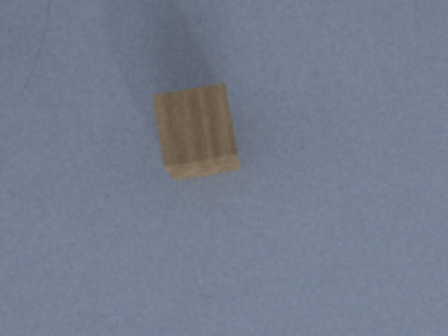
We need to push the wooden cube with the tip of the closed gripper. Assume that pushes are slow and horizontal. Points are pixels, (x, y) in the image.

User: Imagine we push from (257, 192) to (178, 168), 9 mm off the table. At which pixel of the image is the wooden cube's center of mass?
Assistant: (198, 134)

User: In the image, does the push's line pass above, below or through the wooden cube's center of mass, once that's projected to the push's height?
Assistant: Below it

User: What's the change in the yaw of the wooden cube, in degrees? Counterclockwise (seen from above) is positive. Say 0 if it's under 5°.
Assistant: -18
